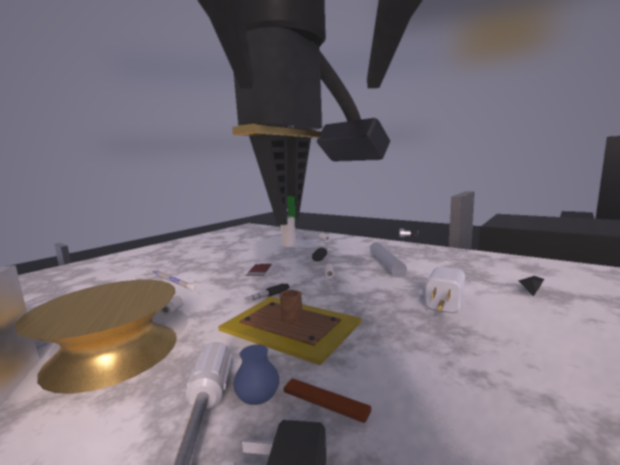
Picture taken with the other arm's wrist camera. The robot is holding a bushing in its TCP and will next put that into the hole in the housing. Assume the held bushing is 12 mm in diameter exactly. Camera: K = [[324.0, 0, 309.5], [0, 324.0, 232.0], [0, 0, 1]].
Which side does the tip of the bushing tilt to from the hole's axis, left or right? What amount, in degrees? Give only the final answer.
0 deg
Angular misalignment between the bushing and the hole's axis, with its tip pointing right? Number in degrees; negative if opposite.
0
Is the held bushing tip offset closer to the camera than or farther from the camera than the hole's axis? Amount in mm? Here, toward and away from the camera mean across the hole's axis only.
Unclear from this view: somewhere between 10.0 mm closer and 0.0 mm. I'd look again from closer, or from another side.
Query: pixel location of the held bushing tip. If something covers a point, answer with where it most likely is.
(288, 244)
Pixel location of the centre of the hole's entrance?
(290, 294)
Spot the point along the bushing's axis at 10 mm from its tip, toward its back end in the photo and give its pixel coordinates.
(288, 233)
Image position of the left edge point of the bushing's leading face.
(282, 245)
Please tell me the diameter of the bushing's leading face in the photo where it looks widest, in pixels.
14
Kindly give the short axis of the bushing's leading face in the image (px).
3
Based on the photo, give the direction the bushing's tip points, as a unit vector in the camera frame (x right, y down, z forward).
[0.06, 0.98, 0.19]
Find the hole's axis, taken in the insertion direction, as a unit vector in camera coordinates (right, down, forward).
[0.05, 0.98, 0.21]
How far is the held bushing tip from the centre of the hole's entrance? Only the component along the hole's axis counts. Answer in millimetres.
47.4 mm
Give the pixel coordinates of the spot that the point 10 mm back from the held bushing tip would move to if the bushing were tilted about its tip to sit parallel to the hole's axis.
(288, 233)
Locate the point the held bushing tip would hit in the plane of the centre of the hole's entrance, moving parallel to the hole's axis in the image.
(292, 295)
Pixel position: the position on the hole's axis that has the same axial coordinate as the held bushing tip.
(287, 243)
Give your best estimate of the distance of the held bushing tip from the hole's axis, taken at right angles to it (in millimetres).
4.1
